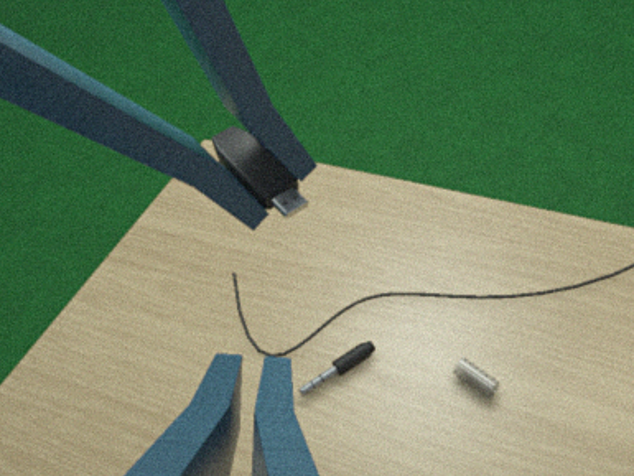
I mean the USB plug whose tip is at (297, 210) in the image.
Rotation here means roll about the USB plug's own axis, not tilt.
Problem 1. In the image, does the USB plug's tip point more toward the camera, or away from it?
toward
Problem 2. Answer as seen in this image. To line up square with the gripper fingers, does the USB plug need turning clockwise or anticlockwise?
anticlockwise
